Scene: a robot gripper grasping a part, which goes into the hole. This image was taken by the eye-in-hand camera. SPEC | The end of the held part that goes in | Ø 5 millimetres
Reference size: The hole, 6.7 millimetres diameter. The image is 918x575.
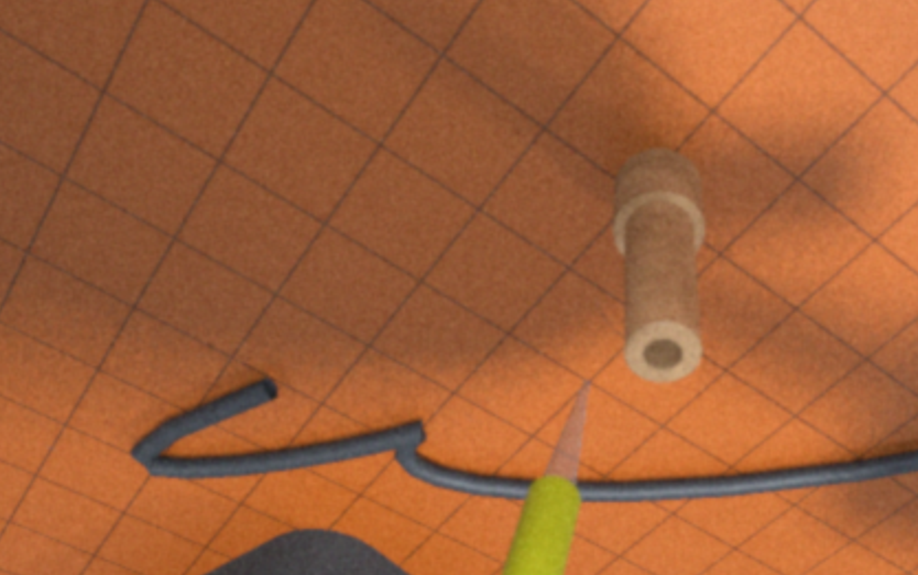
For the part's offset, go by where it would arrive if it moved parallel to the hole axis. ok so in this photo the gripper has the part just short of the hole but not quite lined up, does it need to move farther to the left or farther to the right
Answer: farther to the right
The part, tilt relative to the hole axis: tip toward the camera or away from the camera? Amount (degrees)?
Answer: 15 degrees away
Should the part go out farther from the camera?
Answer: Yes
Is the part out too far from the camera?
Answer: No
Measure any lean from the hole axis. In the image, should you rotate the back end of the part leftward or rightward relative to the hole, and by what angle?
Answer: Rightward, 6°
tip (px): (586, 382)
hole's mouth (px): (663, 354)
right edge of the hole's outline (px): (682, 354)
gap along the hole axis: 9.5 mm
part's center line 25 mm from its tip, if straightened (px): (582, 497)
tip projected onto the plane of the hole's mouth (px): (587, 344)
